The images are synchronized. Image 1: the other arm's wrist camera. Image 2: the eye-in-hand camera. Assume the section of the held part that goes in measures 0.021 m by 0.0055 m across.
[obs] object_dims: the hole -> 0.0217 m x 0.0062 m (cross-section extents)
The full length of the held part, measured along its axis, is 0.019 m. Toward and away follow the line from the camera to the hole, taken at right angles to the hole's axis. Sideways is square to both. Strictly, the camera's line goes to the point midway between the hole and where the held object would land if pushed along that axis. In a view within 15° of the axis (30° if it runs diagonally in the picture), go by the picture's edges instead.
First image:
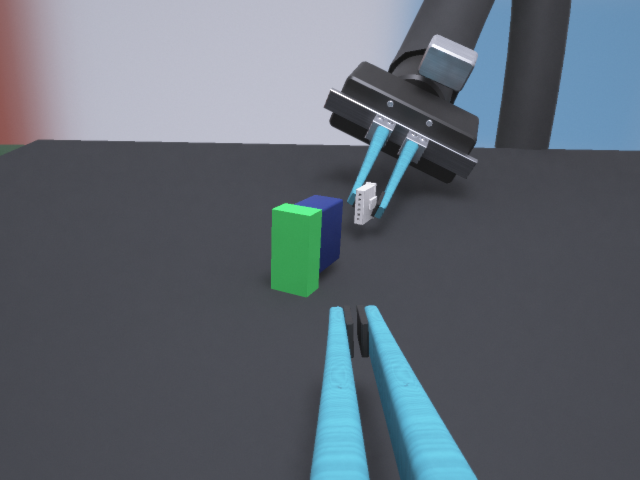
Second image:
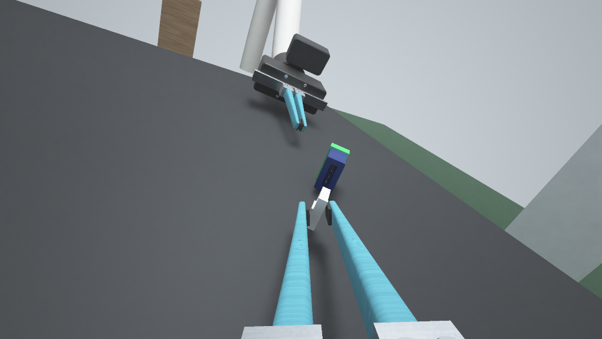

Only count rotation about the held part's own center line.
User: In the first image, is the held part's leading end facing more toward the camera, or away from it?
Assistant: Toward

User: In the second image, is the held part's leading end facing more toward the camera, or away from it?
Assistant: Away

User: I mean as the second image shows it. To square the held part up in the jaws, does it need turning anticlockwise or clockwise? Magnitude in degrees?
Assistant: 23° anticlockwise
